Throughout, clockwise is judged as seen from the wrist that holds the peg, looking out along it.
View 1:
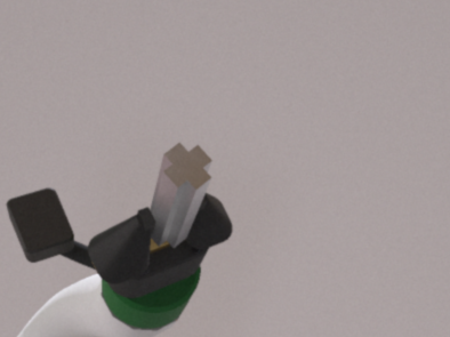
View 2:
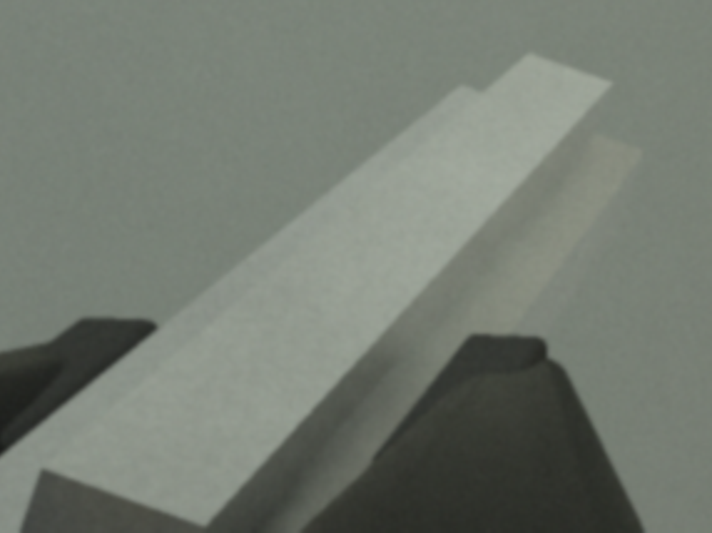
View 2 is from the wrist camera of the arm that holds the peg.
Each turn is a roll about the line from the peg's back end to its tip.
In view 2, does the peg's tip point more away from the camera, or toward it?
away

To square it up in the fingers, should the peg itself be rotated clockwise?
no
